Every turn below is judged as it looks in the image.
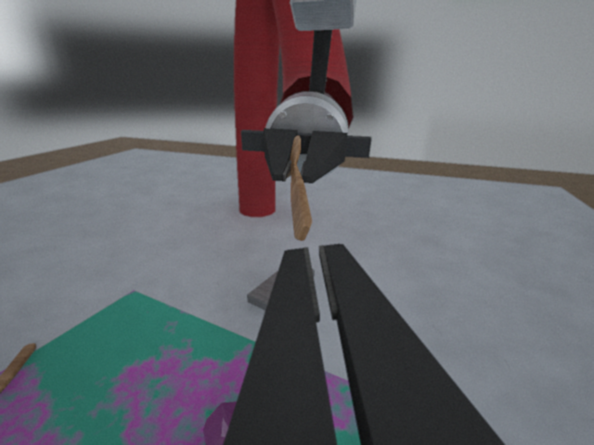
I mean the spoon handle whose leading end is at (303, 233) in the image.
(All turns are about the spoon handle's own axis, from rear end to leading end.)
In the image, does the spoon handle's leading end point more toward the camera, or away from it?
toward

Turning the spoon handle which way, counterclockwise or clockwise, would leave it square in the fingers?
counterclockwise

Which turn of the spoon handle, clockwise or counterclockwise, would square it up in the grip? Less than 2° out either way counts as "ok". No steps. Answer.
counterclockwise
